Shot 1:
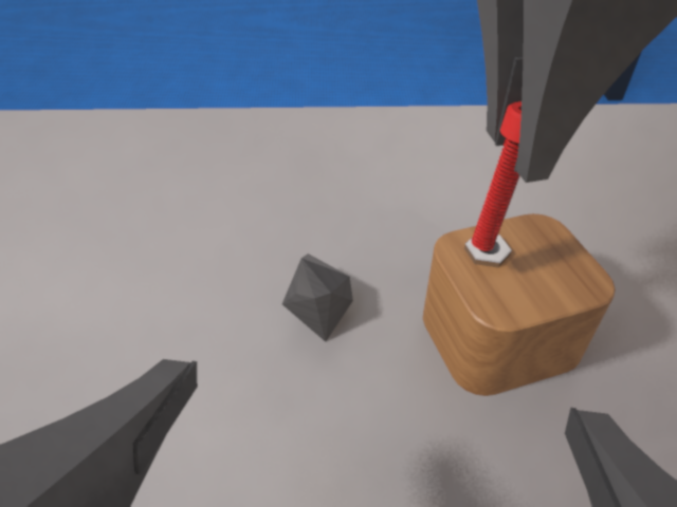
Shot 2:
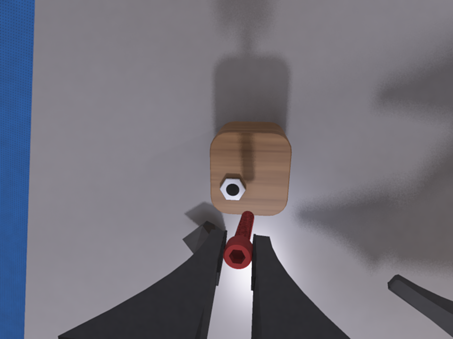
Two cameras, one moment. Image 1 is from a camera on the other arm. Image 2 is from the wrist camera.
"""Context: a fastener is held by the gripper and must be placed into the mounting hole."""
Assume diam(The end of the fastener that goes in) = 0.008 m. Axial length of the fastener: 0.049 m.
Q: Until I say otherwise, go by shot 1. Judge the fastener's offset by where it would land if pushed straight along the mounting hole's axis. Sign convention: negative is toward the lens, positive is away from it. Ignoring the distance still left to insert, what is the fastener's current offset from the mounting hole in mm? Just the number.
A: -15.0
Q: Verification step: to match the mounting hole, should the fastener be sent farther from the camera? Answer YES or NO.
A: YES
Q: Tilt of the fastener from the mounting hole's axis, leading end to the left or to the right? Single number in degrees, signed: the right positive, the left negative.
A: -5
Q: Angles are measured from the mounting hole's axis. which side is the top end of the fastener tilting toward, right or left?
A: right
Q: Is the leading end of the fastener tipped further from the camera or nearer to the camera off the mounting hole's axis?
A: nearer
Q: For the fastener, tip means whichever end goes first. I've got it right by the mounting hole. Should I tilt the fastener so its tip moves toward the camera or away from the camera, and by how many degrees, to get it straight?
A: Tip away from the camera, 8°
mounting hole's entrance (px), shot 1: (488, 246)
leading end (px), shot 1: (482, 244)
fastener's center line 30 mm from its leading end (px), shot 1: (509, 167)
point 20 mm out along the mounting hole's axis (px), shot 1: (499, 205)
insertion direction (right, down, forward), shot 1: [-0.01, 0.71, 0.70]
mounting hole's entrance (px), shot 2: (232, 189)
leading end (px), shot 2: (247, 216)
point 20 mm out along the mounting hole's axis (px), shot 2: (229, 203)
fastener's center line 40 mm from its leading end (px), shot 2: (239, 247)
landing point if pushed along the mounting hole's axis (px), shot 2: (248, 206)
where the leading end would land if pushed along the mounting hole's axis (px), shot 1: (475, 272)
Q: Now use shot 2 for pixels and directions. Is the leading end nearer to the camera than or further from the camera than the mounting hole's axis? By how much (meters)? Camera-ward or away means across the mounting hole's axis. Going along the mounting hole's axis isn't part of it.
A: further, 0.0099 m
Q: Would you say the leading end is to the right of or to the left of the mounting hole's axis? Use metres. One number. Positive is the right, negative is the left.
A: +0.0115
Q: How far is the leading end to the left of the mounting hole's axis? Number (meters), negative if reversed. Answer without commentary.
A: -0.0115
